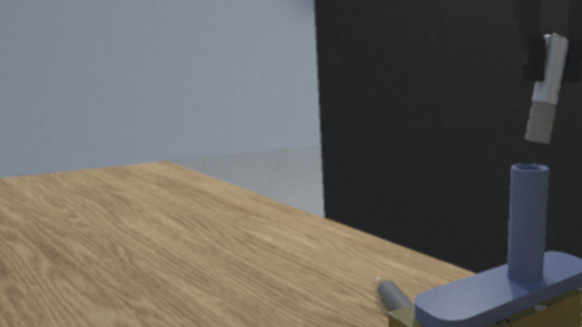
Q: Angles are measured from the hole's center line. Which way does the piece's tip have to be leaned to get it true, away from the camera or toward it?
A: Away
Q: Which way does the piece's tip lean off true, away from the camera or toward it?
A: Toward
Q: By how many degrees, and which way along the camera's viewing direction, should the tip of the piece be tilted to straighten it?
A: 6.6° away from the camera
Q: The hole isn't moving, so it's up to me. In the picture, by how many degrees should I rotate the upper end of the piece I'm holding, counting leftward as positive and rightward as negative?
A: 8.2°
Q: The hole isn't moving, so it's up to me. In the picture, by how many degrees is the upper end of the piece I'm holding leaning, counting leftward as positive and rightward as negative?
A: -8.2°
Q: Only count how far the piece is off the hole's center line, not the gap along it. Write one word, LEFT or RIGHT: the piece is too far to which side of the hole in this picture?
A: RIGHT
